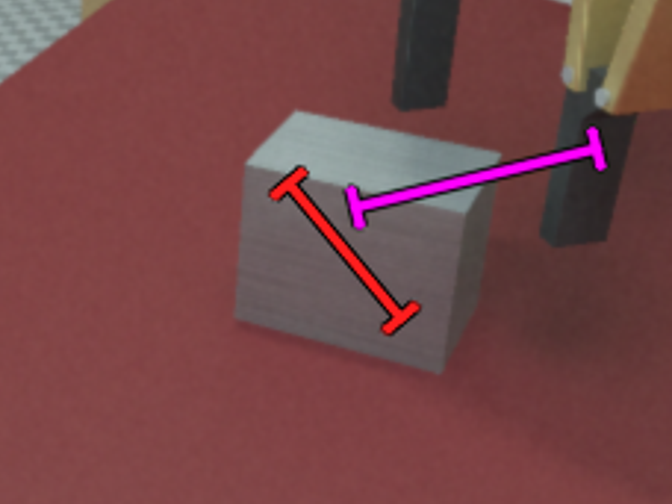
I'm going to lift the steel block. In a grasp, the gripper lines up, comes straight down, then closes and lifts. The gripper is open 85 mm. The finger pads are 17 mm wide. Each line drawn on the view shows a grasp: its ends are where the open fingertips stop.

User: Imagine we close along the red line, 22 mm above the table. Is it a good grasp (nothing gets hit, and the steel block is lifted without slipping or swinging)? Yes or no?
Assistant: No
